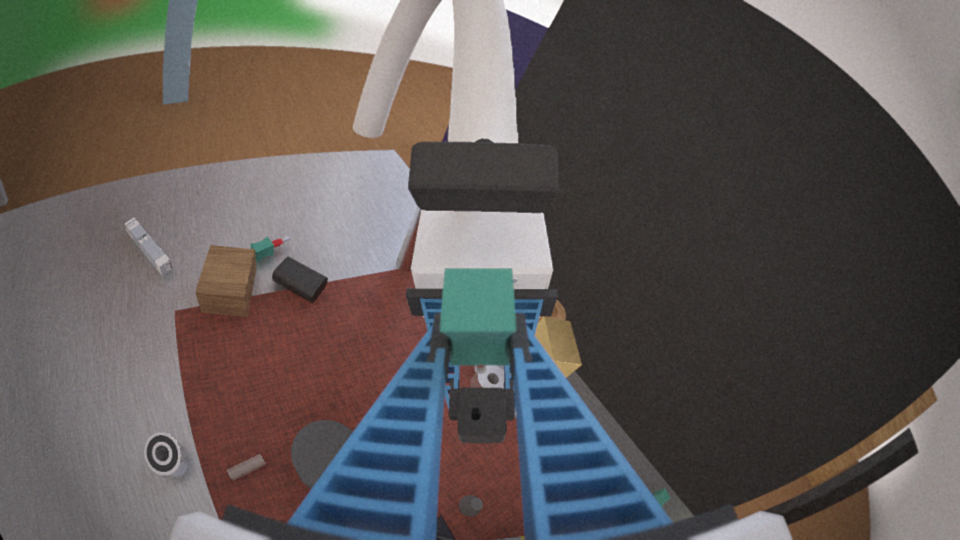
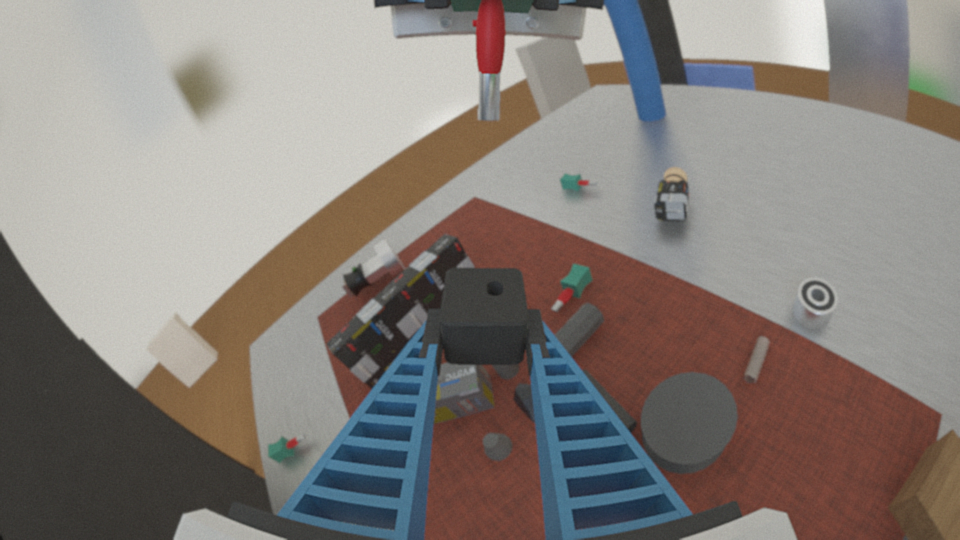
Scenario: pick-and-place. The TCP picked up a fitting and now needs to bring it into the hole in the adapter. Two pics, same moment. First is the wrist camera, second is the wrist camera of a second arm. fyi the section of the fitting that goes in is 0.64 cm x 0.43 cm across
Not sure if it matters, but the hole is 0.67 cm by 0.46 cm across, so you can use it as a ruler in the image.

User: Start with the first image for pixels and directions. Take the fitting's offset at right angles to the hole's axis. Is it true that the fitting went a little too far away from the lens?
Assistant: Yes

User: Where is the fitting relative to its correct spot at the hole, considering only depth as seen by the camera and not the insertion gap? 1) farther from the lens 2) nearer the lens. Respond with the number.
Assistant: 1

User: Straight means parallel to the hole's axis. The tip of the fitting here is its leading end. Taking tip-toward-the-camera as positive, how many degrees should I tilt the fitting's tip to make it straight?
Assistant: 8 degrees

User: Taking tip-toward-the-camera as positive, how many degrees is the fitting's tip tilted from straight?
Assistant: -8 degrees

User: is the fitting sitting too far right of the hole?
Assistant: yes

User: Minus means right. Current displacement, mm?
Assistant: -2.2 mm

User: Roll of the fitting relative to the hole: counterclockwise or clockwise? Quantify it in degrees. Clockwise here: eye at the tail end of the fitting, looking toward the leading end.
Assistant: 0 degrees

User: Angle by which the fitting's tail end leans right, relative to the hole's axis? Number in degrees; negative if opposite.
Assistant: -1

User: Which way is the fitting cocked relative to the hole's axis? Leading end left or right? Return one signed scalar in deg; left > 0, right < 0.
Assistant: -1
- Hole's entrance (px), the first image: [475, 413]
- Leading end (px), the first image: [480, 366]
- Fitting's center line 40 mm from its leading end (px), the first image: [478, 315]
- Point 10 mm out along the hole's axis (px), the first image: [475, 406]
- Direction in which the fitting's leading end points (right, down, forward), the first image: [-0.01, 0.58, 0.81]
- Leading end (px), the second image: [488, 119]
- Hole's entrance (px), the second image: [494, 288]
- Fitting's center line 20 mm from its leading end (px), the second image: [490, 27]
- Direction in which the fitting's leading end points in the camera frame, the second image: [-0.02, 0.89, 0.45]
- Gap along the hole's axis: 46.3 mm
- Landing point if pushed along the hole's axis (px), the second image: [487, 294]
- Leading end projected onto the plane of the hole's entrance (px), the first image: [480, 408]

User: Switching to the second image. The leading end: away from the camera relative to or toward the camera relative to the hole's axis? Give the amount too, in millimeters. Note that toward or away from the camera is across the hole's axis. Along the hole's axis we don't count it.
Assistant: Toward, 2.7 mm

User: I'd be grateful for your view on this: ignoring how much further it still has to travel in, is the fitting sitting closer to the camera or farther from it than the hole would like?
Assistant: closer
